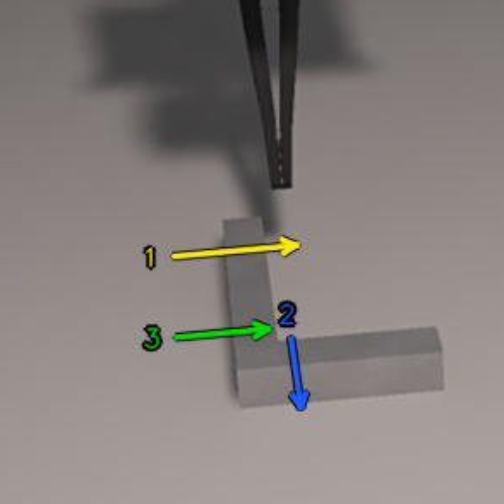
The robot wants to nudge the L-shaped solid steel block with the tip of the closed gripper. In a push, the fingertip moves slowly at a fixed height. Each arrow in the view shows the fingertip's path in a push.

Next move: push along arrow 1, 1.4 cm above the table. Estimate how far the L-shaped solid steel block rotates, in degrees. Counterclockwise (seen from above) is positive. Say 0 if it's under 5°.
-24
